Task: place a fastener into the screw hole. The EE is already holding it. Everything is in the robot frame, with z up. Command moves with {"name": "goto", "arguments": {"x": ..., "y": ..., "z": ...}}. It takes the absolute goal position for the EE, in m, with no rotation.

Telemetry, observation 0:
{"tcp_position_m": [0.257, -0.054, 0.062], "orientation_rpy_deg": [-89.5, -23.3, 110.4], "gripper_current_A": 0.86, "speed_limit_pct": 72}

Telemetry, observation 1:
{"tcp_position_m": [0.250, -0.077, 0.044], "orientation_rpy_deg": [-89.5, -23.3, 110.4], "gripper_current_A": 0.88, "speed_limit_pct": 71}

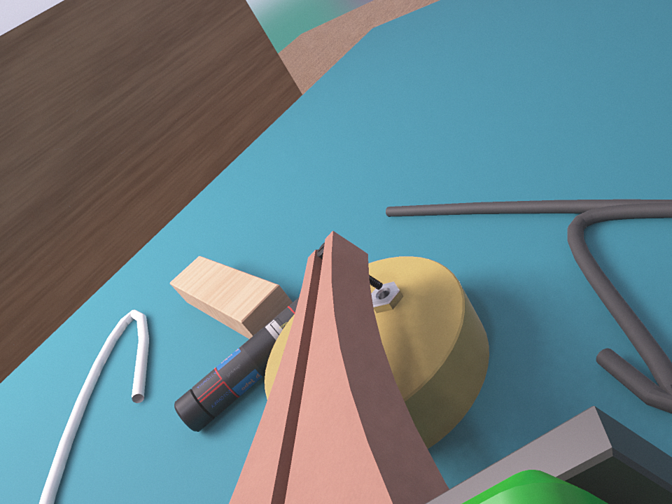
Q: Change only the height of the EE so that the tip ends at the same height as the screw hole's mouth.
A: {"name": "goto", "arguments": {"x": 0.250, "y": -0.077, "z": 0.042}}

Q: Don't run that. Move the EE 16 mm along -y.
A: {"name": "goto", "arguments": {"x": 0.250, "y": -0.093, "z": 0.044}}

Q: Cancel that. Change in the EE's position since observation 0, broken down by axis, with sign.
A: [-0.007, -0.023, -0.018]
